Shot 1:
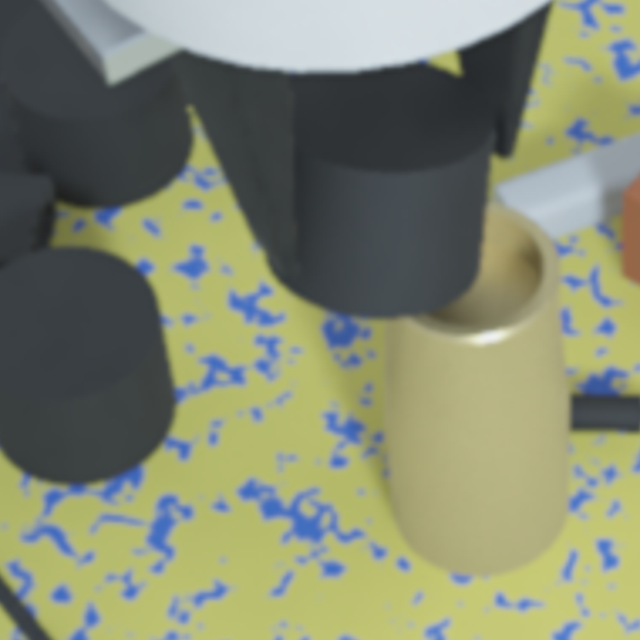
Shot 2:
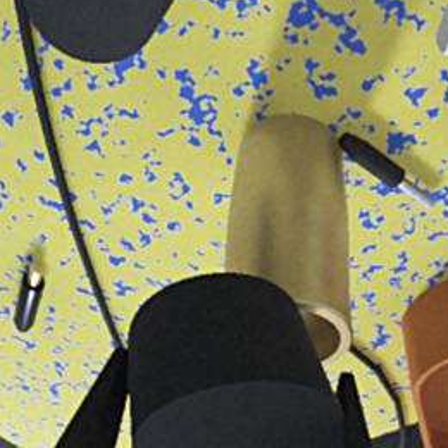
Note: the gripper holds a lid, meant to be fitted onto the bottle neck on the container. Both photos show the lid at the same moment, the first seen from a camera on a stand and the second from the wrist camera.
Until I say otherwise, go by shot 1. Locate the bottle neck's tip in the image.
(470, 267)
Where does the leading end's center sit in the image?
(373, 256)
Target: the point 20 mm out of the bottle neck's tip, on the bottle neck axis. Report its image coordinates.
(466, 190)
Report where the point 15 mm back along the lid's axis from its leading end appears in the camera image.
(378, 179)
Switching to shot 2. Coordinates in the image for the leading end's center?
(216, 338)
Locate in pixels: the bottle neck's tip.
(284, 341)
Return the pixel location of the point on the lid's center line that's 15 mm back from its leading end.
(228, 392)
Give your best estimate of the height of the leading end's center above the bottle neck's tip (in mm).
5.6
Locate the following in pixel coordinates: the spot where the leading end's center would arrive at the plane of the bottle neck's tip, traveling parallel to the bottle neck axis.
(219, 317)
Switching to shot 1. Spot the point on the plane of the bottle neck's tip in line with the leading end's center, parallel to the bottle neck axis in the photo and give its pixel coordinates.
(374, 277)
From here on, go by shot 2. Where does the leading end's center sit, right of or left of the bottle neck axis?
left
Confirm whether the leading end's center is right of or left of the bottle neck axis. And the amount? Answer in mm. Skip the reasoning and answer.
14.2 mm left
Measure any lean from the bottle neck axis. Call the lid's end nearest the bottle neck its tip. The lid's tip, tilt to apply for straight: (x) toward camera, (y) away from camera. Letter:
x
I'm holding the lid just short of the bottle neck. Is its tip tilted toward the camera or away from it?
Away from the camera.
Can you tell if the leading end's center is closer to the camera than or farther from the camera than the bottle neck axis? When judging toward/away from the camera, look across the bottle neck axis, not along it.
closer
